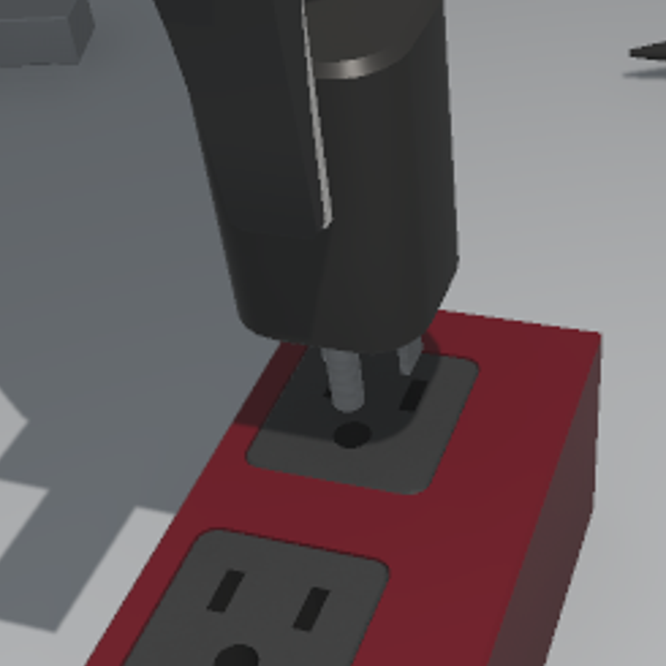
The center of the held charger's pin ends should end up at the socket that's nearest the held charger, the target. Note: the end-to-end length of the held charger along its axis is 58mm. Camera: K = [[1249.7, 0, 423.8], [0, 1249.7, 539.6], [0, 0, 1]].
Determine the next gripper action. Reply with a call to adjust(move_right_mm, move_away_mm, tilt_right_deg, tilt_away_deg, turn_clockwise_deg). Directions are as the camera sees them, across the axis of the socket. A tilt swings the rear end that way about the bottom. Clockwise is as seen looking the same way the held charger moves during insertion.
adjust(-0.2, -0.2, 0, 0, 0)

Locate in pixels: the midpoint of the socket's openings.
(365, 410)

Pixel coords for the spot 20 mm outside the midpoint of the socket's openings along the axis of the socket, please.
(351, 306)

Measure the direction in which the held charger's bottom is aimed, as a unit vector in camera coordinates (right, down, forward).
[0.07, 0.67, 0.74]

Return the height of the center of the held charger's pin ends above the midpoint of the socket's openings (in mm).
6

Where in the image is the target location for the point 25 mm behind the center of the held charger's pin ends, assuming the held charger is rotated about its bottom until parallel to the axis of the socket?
(344, 239)

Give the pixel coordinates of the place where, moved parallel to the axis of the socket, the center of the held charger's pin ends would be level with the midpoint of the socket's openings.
(366, 408)
